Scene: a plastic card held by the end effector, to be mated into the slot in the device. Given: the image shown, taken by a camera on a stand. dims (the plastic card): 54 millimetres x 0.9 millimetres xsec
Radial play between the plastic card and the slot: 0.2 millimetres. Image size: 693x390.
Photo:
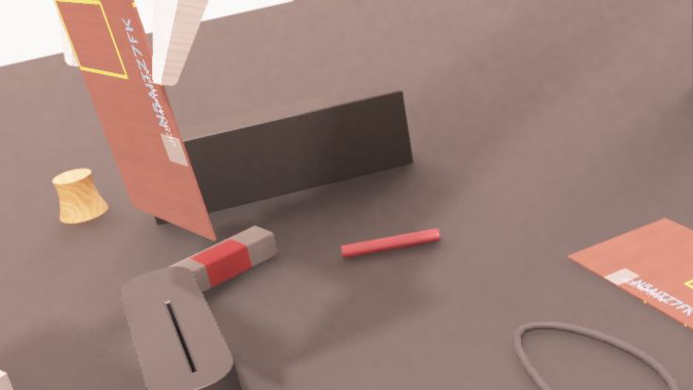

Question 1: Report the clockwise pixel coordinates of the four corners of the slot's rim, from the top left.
(166, 303), (169, 302), (195, 368), (191, 370)
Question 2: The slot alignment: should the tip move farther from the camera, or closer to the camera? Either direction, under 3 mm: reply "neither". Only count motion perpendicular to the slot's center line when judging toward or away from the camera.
neither
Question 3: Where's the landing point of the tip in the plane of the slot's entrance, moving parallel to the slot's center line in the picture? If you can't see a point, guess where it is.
(202, 325)
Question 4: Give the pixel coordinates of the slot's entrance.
(179, 333)
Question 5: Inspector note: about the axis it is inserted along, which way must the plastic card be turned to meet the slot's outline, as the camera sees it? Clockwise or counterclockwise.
clockwise
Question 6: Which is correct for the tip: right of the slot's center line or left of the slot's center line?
right
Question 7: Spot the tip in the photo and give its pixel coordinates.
(172, 222)
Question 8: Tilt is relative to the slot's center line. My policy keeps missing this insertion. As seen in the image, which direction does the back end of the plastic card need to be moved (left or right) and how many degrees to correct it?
Right, 3.4 degrees
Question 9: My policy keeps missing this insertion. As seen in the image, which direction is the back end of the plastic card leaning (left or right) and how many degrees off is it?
Left, 3.4 degrees
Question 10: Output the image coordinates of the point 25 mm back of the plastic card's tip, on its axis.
(147, 153)
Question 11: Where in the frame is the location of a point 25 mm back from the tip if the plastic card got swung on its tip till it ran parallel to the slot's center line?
(151, 151)
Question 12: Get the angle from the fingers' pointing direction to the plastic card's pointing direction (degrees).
26.8
